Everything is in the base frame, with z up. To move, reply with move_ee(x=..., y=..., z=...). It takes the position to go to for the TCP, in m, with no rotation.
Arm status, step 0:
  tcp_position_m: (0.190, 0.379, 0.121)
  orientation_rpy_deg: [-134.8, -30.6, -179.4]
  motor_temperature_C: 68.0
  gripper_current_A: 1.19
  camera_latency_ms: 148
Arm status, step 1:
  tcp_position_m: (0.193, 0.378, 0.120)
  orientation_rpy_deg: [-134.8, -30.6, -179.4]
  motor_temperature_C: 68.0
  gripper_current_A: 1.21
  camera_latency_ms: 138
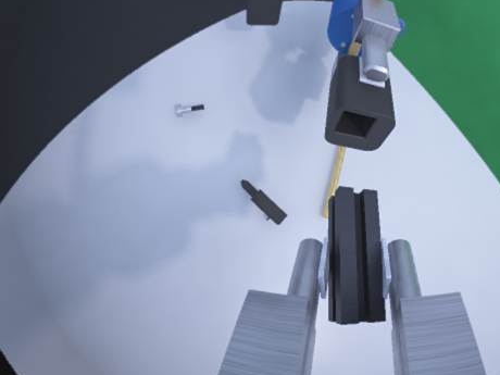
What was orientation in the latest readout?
[-134.8, -30.6, -179.4]
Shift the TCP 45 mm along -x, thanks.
move_ee(x=0.148, y=0.378, z=0.120)
